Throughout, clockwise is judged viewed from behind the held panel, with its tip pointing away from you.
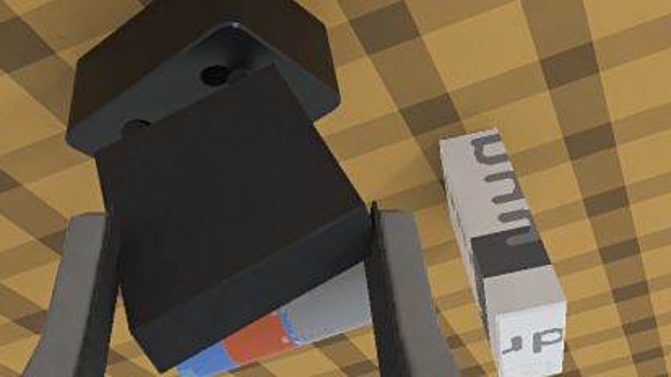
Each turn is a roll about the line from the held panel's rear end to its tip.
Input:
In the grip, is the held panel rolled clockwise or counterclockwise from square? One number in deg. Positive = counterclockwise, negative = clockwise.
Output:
+19.8
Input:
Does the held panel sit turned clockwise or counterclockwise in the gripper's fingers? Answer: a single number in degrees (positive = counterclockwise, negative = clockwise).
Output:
+19.8
